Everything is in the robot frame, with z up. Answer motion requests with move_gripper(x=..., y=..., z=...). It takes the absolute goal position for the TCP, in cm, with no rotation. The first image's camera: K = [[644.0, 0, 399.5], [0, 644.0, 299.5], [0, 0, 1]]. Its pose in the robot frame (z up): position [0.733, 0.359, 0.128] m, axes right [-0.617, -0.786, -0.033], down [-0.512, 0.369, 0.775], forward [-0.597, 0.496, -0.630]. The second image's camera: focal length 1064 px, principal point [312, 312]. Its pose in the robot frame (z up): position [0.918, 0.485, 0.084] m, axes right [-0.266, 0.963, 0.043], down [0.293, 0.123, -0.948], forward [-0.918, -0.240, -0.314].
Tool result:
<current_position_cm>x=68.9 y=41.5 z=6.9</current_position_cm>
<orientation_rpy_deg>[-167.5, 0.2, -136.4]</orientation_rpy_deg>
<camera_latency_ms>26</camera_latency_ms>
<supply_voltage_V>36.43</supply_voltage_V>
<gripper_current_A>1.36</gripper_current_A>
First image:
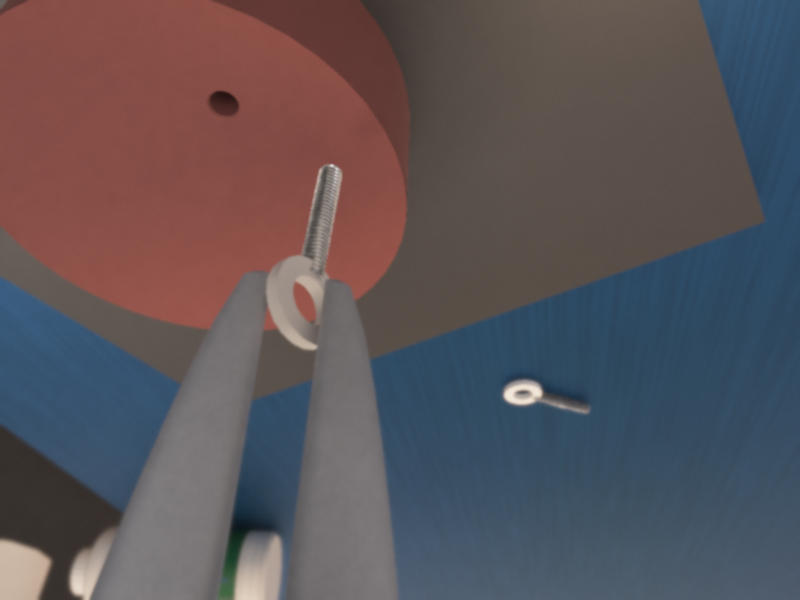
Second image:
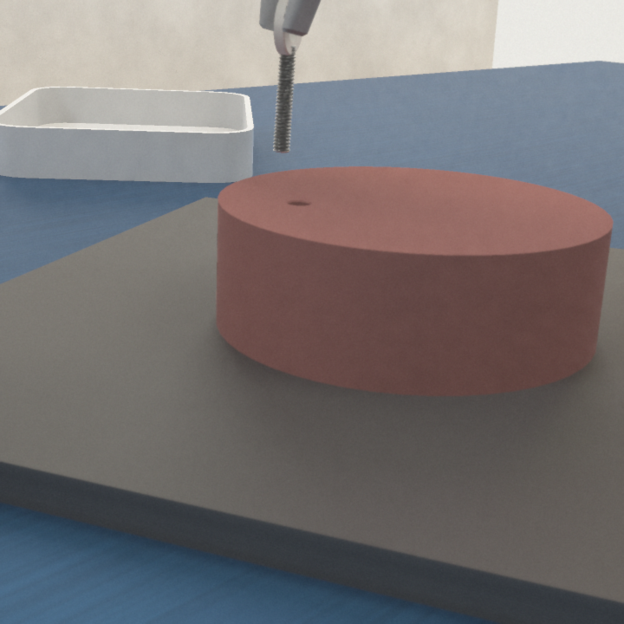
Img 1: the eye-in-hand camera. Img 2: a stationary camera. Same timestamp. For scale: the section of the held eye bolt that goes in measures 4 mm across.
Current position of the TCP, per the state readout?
x=68.9 y=41.5 z=6.9
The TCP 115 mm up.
move_gripper(x=68.9, y=41.5, z=18.4)
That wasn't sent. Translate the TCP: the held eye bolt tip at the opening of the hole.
move_gripper(x=70.6, y=42.5, z=6.1)
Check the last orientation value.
[-167.5, 0.2, -136.4]
